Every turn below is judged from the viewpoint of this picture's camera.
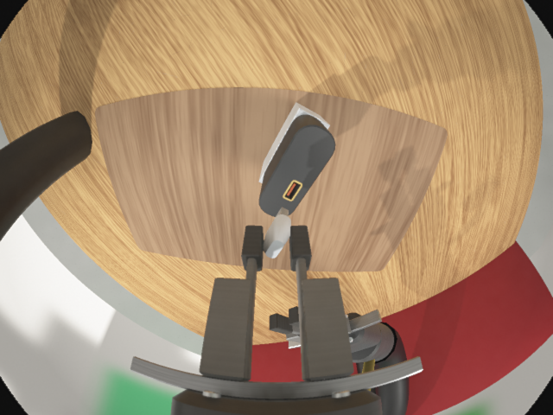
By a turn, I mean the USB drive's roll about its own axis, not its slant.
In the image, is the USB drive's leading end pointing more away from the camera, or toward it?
away
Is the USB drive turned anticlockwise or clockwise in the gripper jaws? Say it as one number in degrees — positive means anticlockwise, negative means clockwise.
-27.1
